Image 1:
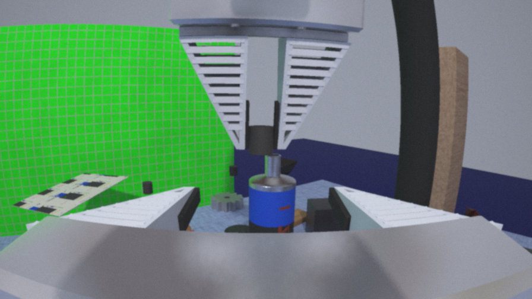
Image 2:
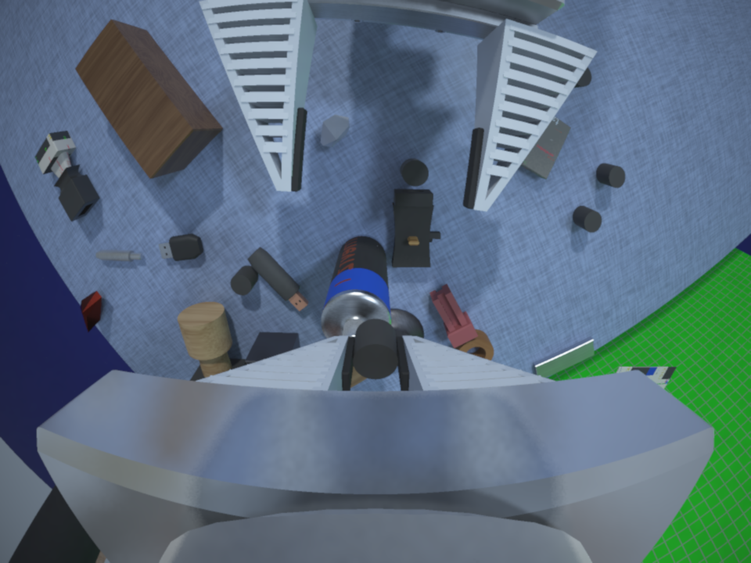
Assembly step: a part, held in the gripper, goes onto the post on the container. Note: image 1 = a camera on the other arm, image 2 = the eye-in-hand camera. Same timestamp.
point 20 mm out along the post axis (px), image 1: (273, 124)
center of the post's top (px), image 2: (353, 346)
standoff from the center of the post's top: 2.6 mm
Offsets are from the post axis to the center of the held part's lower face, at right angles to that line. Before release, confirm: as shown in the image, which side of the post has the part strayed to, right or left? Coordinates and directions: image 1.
Left
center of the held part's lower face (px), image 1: (260, 153)
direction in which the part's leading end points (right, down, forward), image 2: [0.00, -0.41, 0.91]
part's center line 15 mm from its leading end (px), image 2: (375, 359)
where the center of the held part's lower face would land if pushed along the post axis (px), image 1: (260, 157)
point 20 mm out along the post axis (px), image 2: (350, 378)
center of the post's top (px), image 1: (273, 155)
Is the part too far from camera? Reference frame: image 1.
No
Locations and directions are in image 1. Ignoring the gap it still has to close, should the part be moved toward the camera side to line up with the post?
No
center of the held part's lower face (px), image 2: (375, 335)
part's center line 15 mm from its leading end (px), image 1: (261, 129)
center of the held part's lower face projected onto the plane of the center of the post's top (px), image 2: (375, 331)
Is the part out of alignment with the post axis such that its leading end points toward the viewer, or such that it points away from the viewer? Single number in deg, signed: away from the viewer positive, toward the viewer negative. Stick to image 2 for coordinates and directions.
0.0
